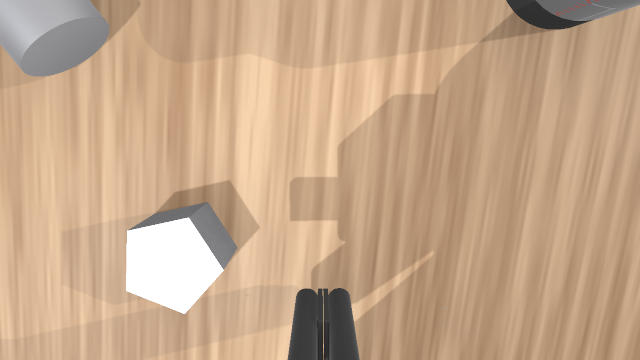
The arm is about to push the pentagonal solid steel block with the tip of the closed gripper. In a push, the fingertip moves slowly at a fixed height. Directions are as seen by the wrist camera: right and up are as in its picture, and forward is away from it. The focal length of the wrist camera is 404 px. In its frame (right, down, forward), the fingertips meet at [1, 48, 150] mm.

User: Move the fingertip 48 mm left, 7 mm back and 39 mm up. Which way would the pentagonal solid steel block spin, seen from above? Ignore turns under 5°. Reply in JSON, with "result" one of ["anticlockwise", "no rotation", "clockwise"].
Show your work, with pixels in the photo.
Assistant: The push goes from [323, 309] to [189, 204].
In the photo, it goes mostly left.
The center of mass is at [181, 253].
The push's line passes above the center of mass.
Pushing left, above the center of mass, turns it counterclockwise.
Answer: {"result": "anticlockwise"}
